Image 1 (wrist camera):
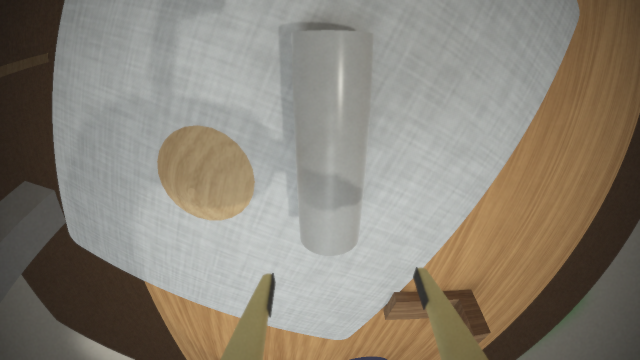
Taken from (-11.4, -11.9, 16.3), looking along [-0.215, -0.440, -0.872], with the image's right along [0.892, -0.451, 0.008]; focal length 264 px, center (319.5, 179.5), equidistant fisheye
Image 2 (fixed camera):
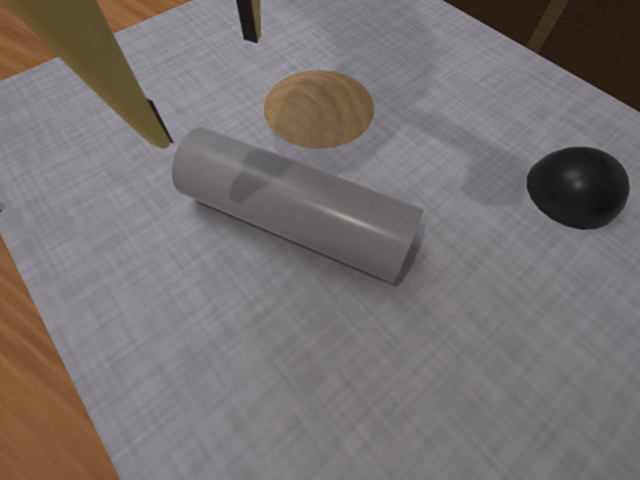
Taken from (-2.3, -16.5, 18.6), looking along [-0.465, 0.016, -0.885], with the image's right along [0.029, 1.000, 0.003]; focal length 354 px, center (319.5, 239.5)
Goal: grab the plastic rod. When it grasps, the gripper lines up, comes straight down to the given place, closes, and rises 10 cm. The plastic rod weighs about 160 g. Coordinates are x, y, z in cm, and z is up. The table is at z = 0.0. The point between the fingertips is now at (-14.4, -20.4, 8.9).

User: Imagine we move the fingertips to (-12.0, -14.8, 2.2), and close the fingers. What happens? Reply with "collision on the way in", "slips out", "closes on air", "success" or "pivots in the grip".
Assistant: success

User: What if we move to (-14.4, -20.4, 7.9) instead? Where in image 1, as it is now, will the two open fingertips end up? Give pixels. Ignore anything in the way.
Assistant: (277, 262) and (408, 257)

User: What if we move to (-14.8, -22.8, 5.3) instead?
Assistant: (297, 255) and (400, 251)

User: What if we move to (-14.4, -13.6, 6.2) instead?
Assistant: (200, 123) and (348, 116)

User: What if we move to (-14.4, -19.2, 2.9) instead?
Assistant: (276, 186) and (380, 184)

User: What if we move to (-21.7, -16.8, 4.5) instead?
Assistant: (160, 215) and (250, 216)

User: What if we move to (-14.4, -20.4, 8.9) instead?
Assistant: (274, 277) and (414, 272)

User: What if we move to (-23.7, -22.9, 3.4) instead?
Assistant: (203, 270) and (279, 274)

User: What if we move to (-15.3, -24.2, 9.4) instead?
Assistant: (299, 329) and (414, 322)
